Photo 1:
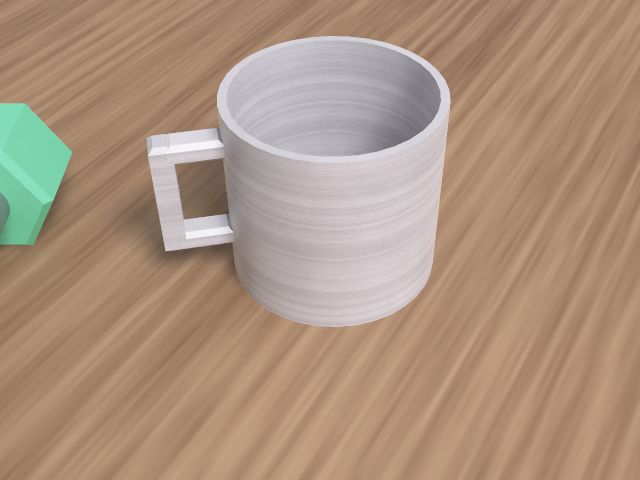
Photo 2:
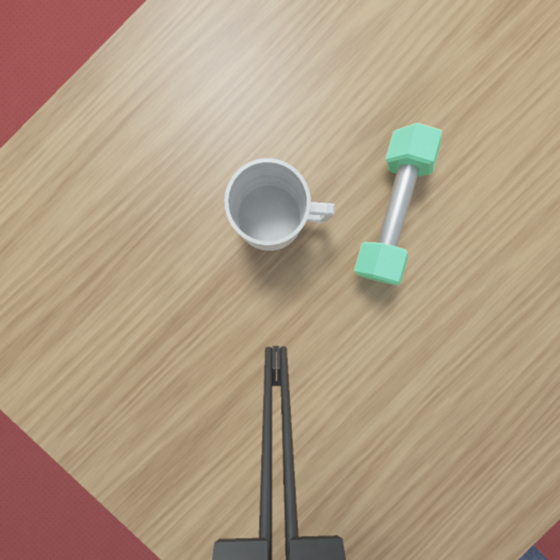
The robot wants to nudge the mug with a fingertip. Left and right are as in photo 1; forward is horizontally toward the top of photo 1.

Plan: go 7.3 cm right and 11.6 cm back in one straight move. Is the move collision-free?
Yes.
